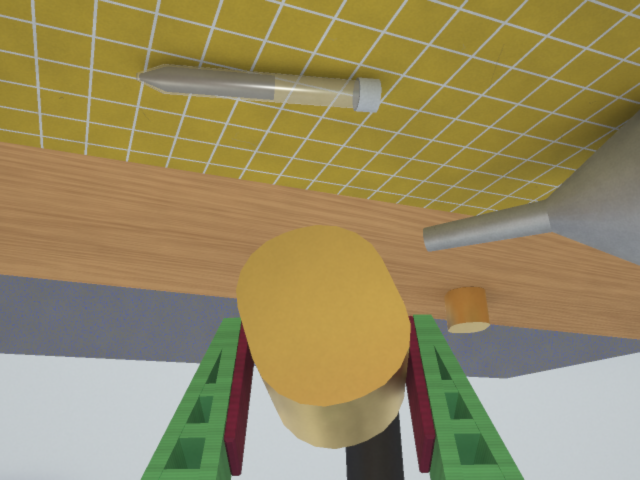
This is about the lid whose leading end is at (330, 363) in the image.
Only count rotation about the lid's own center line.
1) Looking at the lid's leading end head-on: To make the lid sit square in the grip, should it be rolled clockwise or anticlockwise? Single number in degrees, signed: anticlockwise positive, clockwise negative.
18.3
